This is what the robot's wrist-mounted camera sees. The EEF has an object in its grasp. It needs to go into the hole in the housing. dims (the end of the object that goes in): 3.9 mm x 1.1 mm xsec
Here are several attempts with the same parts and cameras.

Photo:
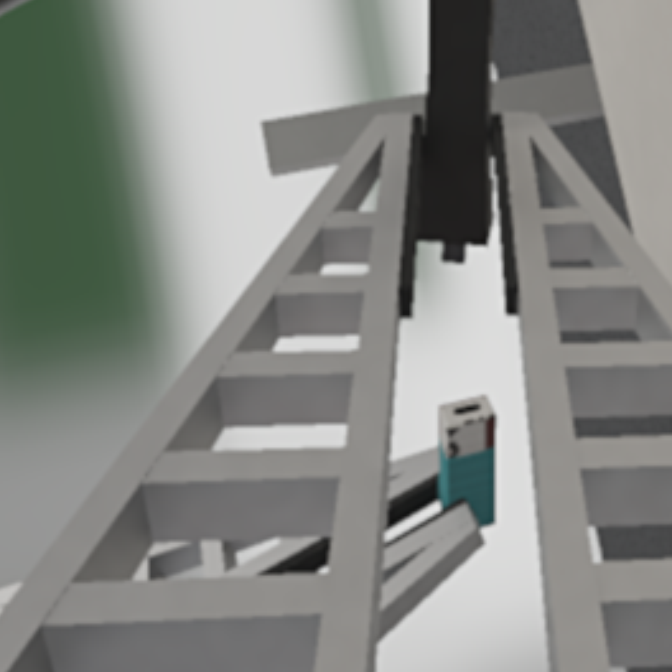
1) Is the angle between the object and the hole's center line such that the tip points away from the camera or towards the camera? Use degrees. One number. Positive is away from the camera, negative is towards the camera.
-5
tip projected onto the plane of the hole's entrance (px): [454, 385]

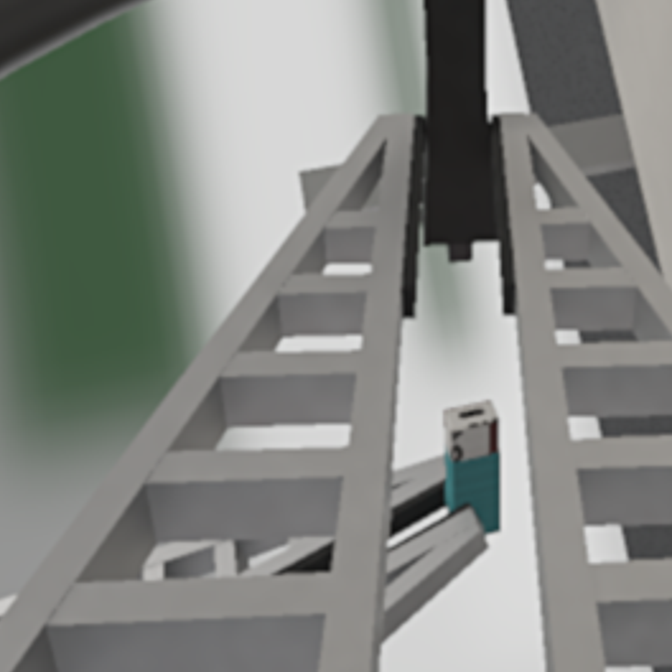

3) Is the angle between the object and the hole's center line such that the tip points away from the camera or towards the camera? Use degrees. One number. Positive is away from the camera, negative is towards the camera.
-1
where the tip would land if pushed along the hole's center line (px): [463, 405]

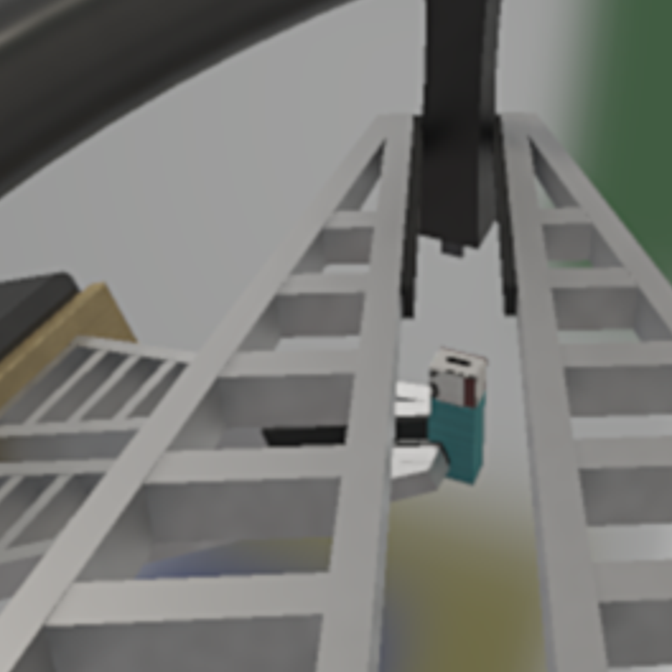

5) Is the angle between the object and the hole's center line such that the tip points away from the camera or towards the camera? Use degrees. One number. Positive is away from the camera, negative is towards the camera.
2
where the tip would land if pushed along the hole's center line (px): [451, 359]

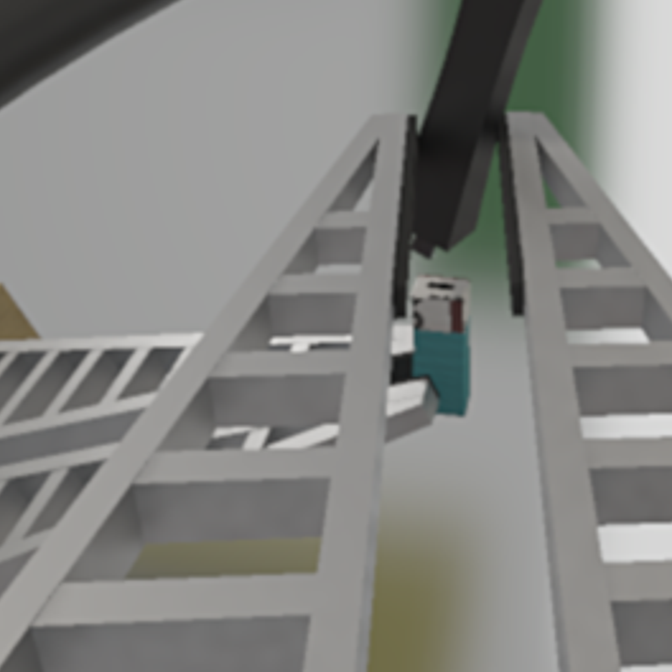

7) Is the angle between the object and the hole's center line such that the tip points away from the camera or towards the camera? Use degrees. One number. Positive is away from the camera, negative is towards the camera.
-1
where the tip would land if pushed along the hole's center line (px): [422, 281]

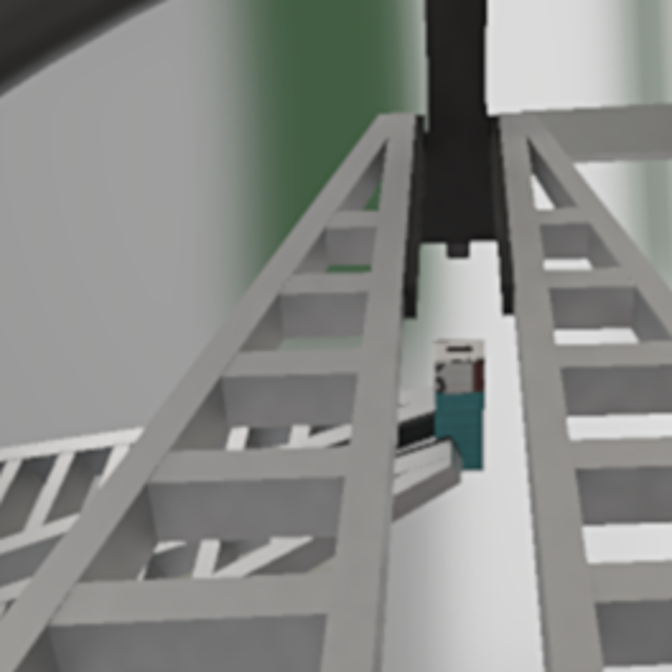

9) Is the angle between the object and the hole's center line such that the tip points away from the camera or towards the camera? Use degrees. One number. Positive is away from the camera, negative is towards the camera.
0
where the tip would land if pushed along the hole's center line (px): [459, 349]

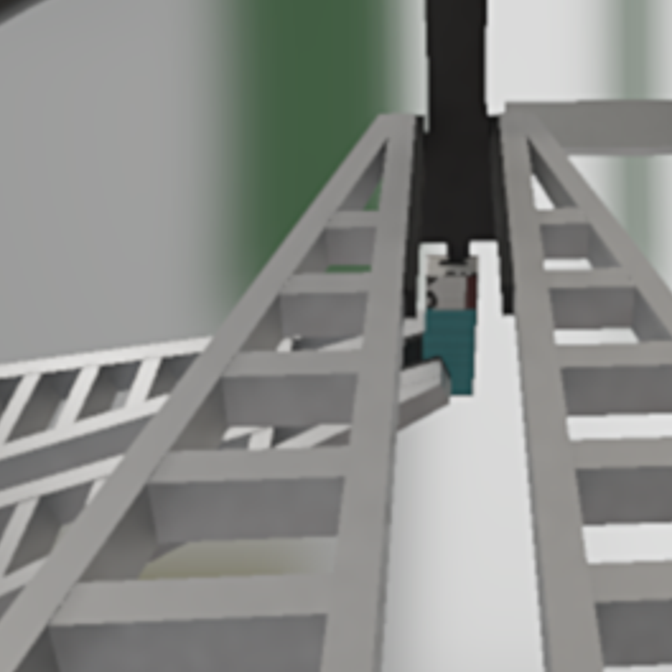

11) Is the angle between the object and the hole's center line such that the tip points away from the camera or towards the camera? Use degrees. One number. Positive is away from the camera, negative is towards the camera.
0
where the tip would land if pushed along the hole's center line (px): [458, 258]

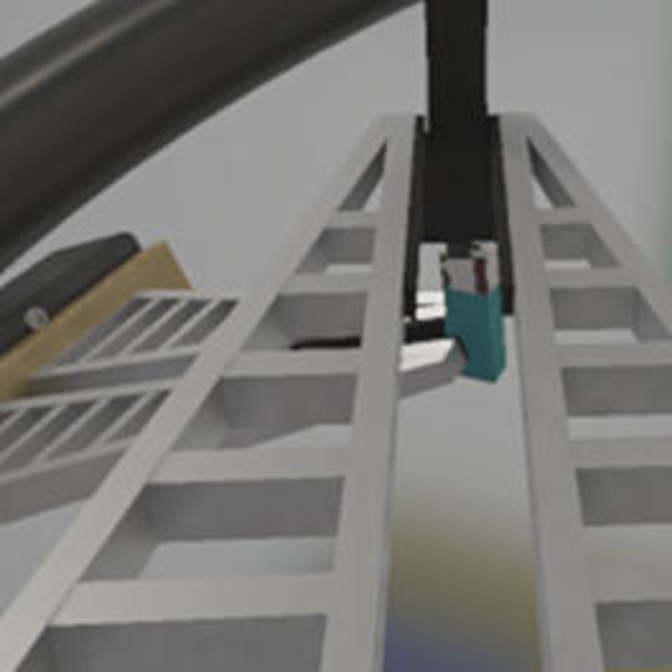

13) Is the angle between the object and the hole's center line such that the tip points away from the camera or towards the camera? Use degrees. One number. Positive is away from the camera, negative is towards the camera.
2
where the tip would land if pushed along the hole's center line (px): [458, 258]

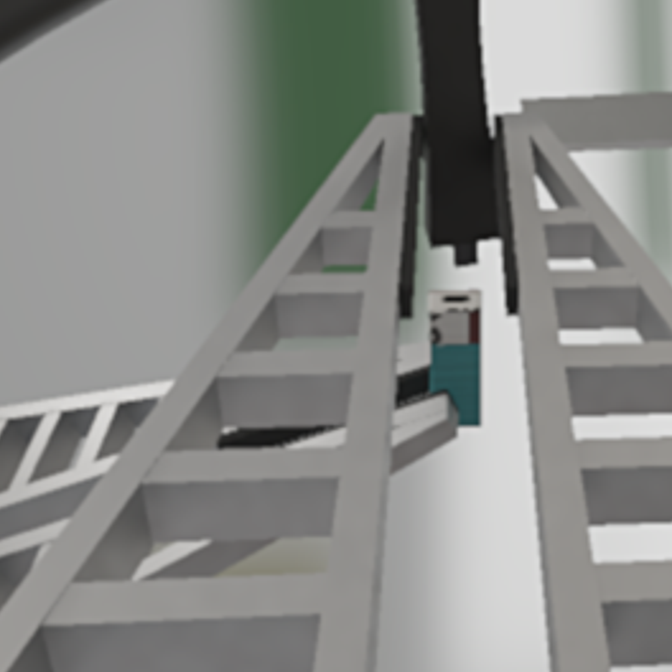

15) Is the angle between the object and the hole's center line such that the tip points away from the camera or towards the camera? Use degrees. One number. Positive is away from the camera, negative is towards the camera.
-10
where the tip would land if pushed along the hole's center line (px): [467, 306]
